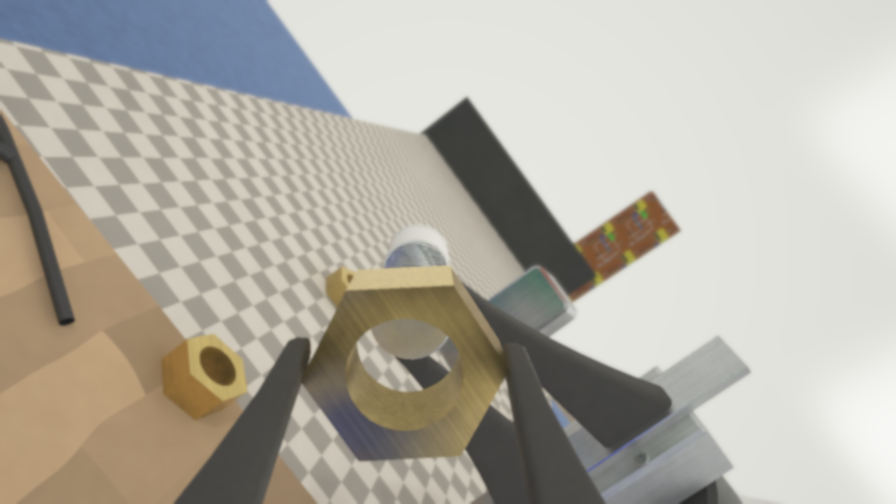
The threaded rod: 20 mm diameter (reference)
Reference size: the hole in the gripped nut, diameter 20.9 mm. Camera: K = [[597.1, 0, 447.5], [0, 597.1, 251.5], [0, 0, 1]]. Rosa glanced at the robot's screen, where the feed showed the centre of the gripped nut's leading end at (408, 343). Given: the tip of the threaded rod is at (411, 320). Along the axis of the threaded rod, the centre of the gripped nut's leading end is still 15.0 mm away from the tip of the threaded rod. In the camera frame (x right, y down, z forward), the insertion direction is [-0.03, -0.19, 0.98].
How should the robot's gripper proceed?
It's lined up and straight, so push it straight on.

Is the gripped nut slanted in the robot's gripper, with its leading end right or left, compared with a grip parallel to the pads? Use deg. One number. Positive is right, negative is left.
0

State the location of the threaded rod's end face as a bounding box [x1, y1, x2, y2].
[371, 282, 450, 357]

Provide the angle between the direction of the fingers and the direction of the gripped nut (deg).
14°

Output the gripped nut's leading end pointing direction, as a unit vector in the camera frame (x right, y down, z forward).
[-0.03, -0.18, 0.98]

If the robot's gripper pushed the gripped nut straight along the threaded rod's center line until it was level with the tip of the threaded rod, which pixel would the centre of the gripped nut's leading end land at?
(410, 321)

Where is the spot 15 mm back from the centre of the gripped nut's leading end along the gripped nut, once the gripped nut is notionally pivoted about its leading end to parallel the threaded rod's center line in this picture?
(405, 371)

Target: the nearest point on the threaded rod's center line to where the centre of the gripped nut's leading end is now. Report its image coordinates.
(408, 342)
